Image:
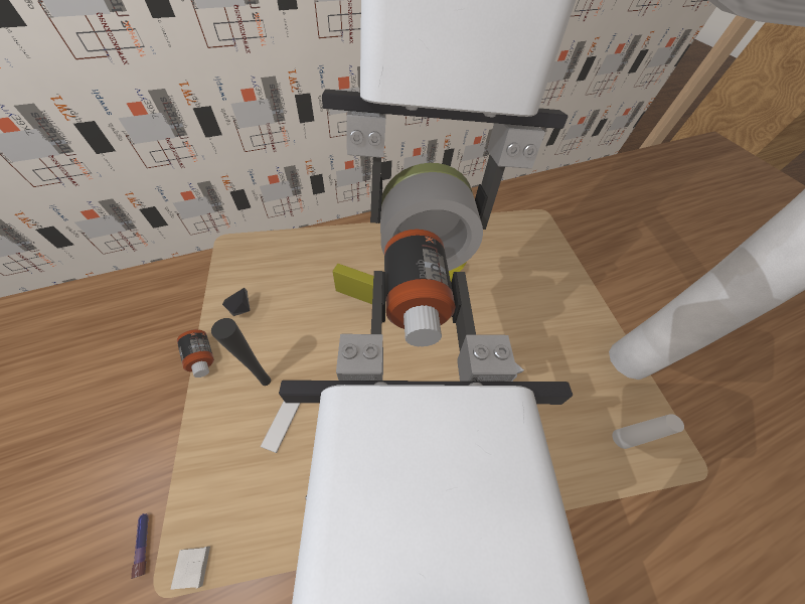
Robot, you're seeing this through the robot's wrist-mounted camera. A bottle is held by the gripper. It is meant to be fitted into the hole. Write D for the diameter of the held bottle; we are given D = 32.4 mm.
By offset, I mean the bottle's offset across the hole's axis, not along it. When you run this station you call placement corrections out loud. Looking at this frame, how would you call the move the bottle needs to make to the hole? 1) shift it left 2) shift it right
2

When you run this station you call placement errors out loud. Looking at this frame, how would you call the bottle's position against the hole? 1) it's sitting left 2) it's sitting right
1

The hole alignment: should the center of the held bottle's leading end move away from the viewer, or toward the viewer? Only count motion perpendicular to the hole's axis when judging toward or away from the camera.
Toward
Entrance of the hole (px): (431, 241)
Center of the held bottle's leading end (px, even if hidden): (413, 249)
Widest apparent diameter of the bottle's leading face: 52 px
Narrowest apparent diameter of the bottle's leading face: 37 px
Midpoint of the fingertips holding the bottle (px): (418, 281)
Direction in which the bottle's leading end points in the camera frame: [-0.04, -0.80, 0.60]

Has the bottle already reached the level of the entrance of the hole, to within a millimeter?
Yes
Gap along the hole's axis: 0.3 mm
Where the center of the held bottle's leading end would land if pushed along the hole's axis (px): (413, 248)
